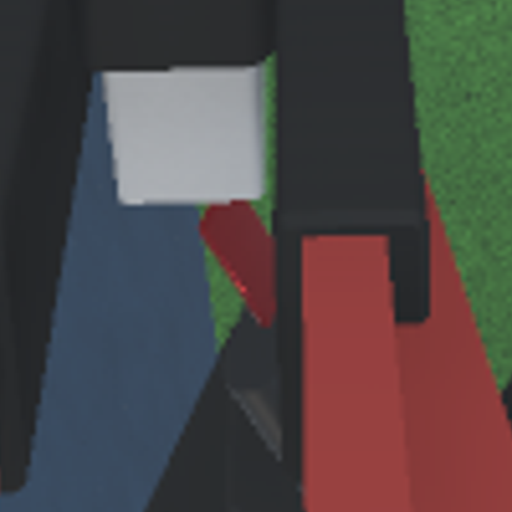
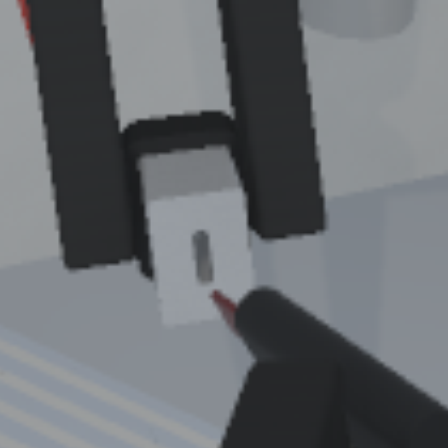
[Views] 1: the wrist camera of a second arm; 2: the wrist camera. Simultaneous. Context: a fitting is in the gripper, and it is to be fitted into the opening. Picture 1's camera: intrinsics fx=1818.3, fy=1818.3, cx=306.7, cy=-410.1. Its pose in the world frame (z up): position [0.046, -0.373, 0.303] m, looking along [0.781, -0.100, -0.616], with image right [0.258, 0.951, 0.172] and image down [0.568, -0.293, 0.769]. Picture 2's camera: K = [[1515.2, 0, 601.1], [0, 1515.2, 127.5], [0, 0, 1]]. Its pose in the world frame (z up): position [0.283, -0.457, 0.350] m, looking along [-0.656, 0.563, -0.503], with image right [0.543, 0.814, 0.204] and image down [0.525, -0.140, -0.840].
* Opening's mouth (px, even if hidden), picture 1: (194, 115)
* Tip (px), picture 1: (214, 201)
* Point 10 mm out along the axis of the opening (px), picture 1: (202, 201)
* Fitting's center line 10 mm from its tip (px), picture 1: (262, 275)
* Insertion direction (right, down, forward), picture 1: [-0.02, -0.81, -0.59]
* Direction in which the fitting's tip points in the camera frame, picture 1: [-0.34, -0.76, -0.55]
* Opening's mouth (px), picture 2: (203, 257)
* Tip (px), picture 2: (224, 310)
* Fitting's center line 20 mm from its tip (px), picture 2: (322, 384)
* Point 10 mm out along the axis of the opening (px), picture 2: (213, 296)
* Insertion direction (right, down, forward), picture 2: [-0.33, -0.30, 0.89]
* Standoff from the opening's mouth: 11.4 mm
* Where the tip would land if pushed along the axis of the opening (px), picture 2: (212, 265)
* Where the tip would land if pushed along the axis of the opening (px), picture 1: (206, 102)
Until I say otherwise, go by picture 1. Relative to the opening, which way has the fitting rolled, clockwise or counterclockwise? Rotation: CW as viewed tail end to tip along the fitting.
Counterclockwise
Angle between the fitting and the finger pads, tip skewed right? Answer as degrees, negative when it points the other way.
-36
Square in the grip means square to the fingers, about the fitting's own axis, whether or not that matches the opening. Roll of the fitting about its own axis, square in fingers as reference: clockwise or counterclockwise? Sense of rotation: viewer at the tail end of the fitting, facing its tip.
Counterclockwise
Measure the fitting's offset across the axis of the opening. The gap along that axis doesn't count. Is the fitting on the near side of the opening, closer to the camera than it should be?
No
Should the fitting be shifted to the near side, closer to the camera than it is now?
Yes
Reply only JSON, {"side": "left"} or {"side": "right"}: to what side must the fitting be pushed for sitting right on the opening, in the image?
{"side": "left"}
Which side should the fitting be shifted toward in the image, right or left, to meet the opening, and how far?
Left, 0.9 mm
